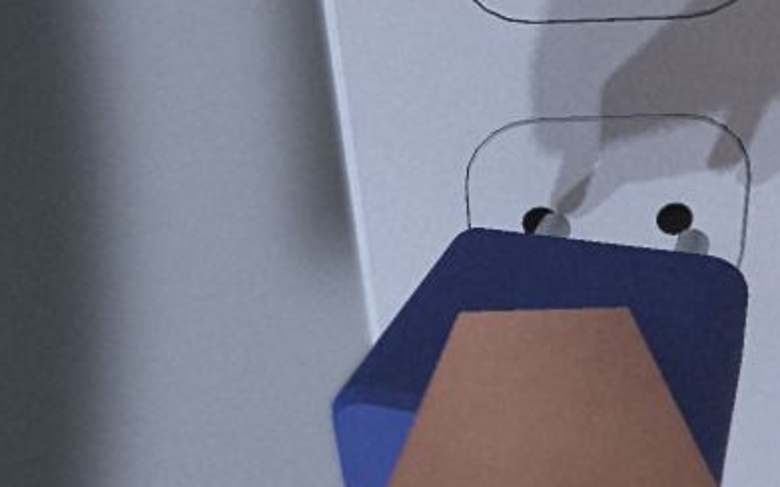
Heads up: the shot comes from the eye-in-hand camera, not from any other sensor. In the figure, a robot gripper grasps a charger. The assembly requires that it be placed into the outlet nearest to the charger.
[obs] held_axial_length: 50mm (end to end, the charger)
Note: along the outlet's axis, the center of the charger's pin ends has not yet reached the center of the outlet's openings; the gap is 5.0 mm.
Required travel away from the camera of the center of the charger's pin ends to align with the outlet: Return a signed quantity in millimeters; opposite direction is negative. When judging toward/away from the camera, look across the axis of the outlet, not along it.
0.4
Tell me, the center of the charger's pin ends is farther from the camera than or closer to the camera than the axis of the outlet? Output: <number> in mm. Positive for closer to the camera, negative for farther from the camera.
0.4
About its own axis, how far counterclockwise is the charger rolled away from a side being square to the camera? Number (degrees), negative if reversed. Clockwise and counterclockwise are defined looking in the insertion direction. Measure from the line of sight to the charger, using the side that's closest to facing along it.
20
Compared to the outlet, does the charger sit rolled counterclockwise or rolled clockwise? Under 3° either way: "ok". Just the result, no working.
ok
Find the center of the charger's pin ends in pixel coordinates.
(624, 233)
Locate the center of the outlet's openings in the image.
(607, 221)
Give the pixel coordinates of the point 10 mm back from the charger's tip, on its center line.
(607, 270)
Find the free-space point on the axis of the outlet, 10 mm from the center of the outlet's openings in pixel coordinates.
(613, 256)
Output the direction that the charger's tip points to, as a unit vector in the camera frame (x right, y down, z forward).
[0.29, -0.47, 0.83]
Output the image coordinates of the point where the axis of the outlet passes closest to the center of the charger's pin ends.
(610, 238)
